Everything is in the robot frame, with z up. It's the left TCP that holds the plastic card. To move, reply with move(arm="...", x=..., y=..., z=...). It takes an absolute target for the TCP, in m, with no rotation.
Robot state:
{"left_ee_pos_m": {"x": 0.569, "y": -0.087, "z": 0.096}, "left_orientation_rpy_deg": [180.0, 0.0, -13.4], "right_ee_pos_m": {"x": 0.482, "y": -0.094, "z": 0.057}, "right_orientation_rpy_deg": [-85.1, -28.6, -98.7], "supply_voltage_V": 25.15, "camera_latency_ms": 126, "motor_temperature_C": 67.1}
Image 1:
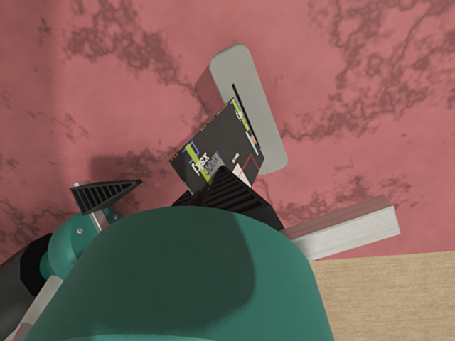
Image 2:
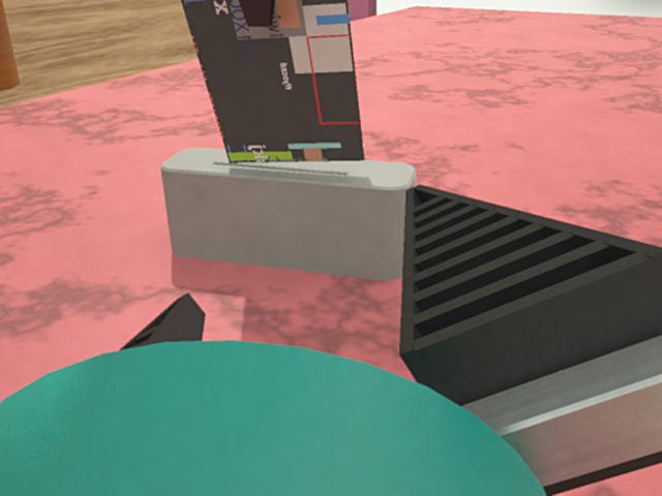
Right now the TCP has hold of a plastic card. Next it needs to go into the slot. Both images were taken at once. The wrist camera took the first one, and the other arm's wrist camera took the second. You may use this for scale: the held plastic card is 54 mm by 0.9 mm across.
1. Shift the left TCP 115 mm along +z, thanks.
move(arm="left", x=0.569, y=-0.087, z=0.211)
